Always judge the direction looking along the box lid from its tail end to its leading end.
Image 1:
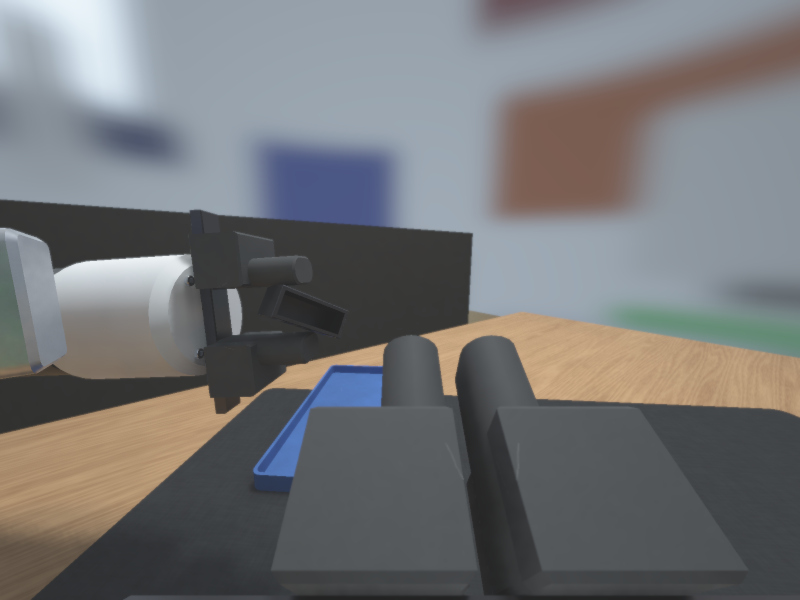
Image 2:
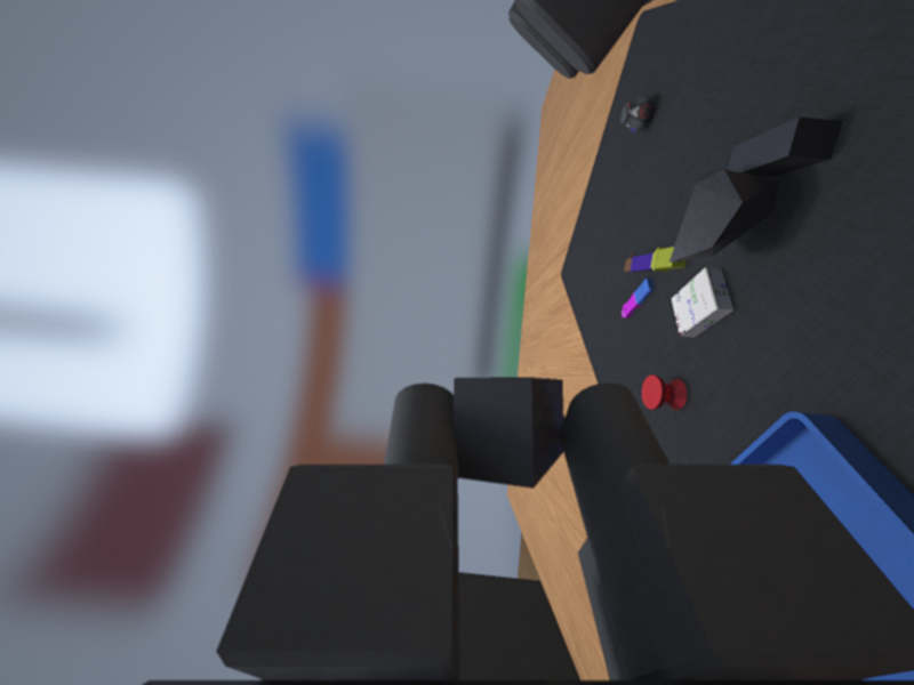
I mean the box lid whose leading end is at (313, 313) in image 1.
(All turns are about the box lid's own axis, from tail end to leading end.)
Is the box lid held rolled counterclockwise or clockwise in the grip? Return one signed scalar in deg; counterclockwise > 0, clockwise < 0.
26.1
